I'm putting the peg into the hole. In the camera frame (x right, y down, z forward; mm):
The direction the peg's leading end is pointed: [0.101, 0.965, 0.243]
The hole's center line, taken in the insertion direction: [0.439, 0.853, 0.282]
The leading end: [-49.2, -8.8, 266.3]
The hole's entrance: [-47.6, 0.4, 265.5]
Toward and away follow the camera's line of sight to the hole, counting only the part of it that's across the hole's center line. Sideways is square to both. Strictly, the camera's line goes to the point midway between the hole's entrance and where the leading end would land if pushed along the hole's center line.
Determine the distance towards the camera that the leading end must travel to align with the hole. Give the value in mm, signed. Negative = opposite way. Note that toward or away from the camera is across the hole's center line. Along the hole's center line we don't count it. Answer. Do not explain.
2.8

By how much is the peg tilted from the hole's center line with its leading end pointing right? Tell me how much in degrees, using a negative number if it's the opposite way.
-21

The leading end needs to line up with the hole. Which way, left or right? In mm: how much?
left, 3.2 mm
